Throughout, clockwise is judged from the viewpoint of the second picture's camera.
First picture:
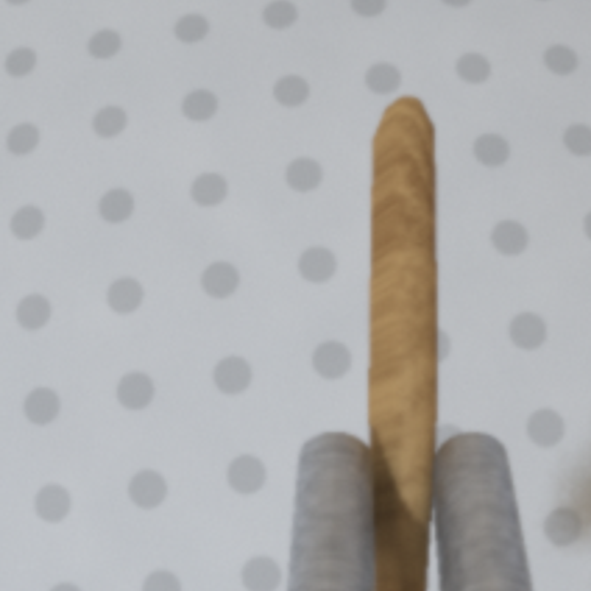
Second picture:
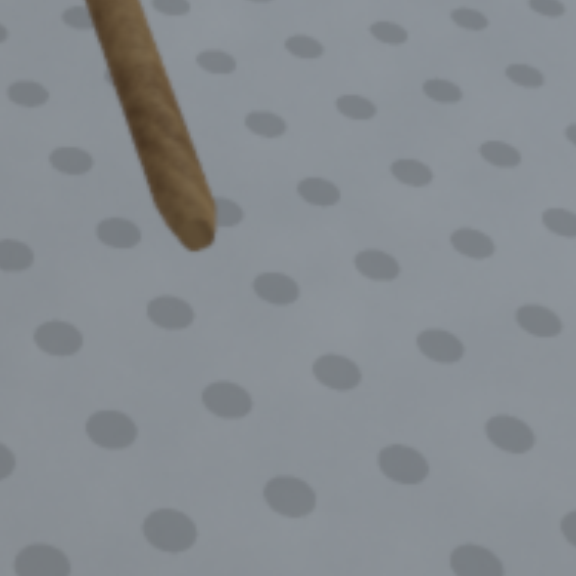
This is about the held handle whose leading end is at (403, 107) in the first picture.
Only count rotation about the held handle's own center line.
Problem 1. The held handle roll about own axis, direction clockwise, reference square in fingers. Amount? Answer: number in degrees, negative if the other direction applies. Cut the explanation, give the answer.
-31
